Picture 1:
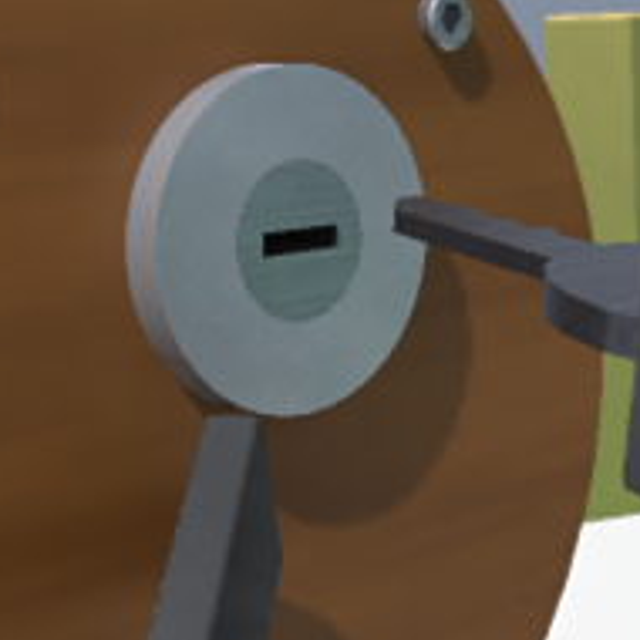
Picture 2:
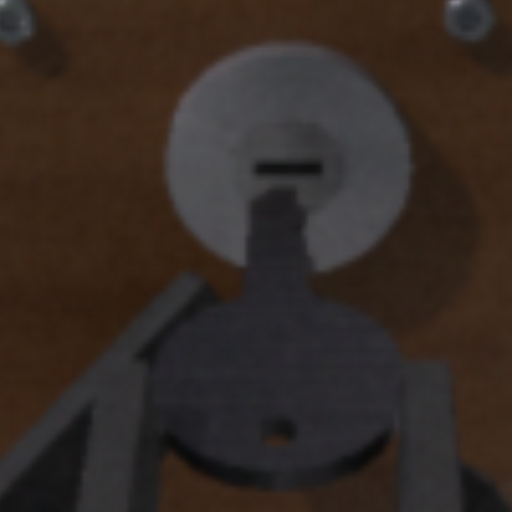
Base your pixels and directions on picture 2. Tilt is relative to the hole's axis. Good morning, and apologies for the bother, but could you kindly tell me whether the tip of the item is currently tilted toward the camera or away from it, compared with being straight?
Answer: Toward
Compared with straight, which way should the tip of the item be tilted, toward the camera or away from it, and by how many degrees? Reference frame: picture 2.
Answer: Away from the camera, 10°
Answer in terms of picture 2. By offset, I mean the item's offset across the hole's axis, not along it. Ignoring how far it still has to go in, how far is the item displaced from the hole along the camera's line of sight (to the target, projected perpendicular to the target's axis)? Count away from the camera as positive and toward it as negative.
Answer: -3.4 mm
